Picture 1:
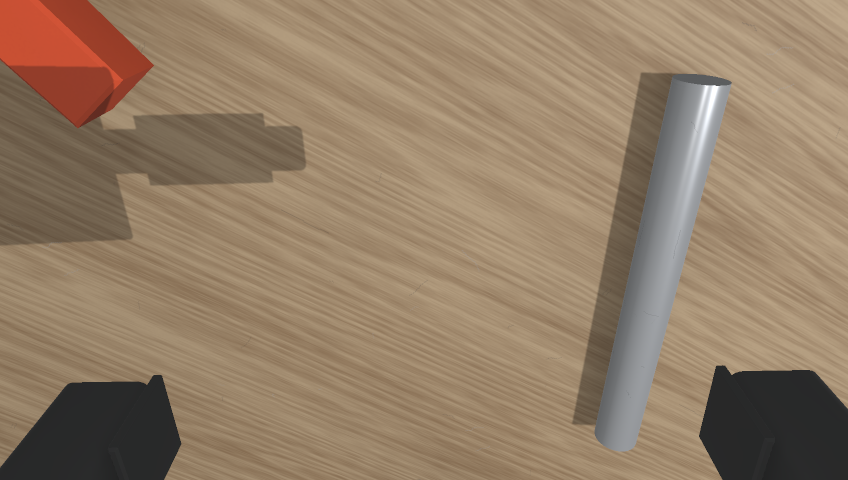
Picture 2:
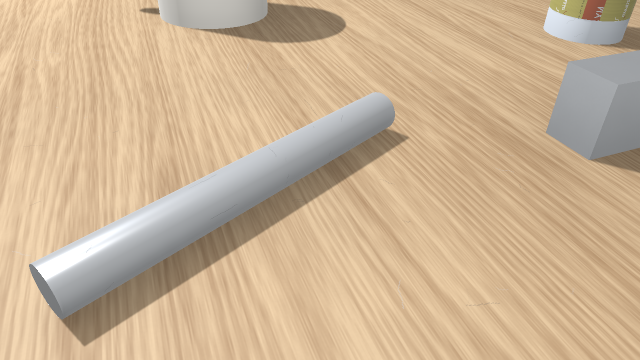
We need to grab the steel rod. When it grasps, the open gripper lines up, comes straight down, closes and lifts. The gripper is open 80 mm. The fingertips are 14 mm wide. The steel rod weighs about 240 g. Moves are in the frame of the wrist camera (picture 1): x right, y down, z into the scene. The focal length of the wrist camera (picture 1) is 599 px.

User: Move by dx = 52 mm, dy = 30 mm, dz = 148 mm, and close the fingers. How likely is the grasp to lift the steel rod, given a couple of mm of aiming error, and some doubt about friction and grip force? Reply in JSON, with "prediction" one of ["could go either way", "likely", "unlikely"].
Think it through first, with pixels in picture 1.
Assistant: Open fingertips: (458, 380) and (660, 377)
Their height above the table: 5 mm
Way in: clear.
The fingers overlap it by 12 mm from their tips.
Width at the pads: 19 mm
Once gripped, the pads press on it head-on.
Weight: about 240 g
Center of mass: (651, 285), 45 mm horizontally from the middle of where it's gripped
The pads can hold that.
Answer: {"prediction": "likely"}

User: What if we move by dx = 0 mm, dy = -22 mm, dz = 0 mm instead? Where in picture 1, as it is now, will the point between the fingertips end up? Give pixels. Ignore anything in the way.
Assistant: (437, 257)

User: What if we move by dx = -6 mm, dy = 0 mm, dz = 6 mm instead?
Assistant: (398, 394)
